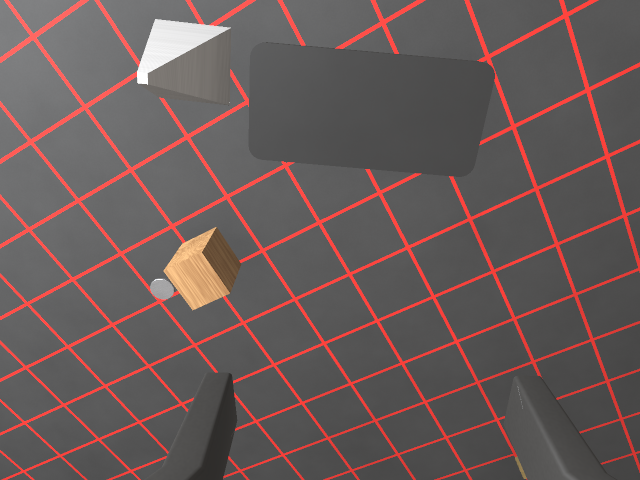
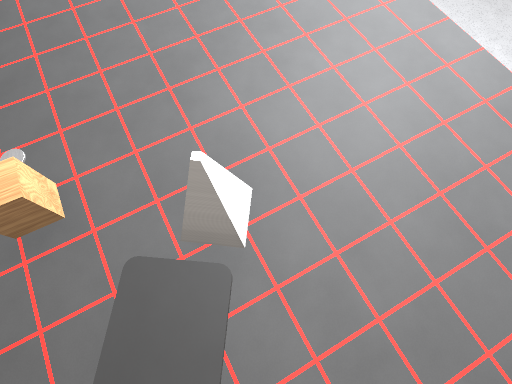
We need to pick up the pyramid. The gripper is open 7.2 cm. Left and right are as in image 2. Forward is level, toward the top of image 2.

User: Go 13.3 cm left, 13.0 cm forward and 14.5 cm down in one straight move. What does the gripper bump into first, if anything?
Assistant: Nothing
